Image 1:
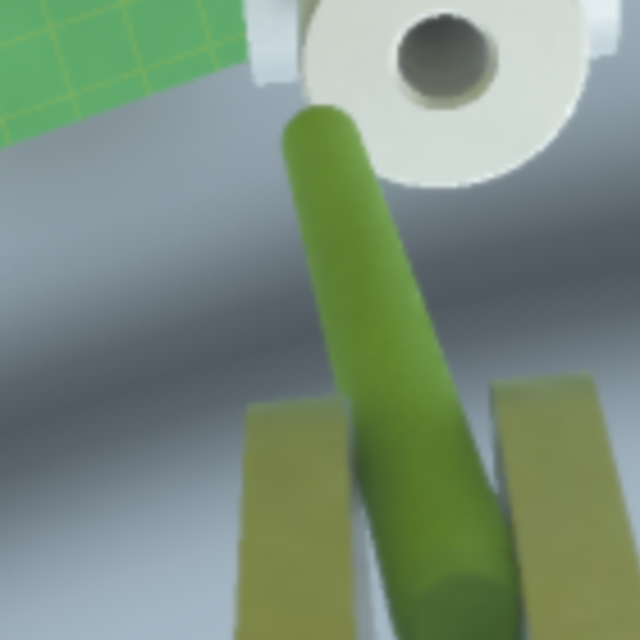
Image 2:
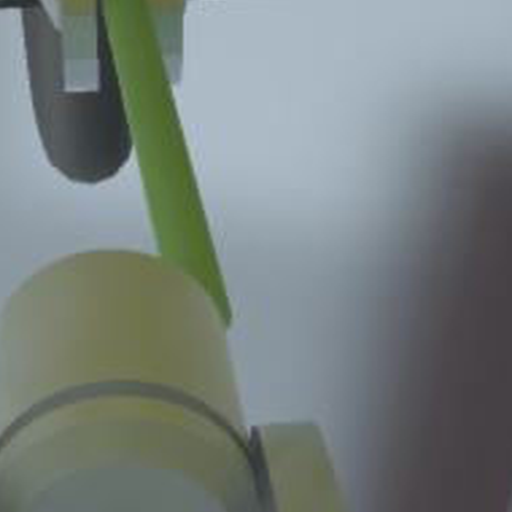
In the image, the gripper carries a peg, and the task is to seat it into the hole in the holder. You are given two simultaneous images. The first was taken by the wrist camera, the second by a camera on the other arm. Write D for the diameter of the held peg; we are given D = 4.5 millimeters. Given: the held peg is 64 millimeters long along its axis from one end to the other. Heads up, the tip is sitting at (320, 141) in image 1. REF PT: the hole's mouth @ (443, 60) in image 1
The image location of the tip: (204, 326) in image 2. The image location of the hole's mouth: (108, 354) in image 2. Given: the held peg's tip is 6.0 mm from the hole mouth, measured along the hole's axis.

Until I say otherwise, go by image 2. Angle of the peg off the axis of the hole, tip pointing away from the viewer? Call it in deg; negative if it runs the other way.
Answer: +13.4
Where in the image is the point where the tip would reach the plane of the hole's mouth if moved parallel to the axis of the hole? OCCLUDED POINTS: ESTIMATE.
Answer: (211, 365)
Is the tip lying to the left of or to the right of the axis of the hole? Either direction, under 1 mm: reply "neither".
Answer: right
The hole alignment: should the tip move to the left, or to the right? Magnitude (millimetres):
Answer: 7 mm left
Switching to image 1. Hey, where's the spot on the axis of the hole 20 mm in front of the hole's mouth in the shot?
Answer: (467, 226)
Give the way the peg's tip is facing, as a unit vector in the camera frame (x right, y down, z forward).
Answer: [-0.07, -0.35, 0.94]
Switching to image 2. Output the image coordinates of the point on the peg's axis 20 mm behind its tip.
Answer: (166, 173)
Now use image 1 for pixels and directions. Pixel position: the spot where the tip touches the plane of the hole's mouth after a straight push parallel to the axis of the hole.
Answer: (318, 94)
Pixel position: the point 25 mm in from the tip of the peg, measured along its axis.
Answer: (357, 265)
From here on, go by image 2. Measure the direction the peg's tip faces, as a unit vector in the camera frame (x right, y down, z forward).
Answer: [0.09, 0.73, -0.68]
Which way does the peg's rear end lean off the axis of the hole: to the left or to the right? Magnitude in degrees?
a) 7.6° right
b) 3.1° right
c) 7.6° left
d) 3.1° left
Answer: d
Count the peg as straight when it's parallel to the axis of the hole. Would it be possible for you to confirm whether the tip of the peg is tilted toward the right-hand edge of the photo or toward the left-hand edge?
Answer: It is tilted toward the right-hand edge.
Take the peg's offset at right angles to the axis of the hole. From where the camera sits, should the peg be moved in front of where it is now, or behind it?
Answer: in front
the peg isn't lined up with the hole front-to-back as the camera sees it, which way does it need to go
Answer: forward, toward the camera
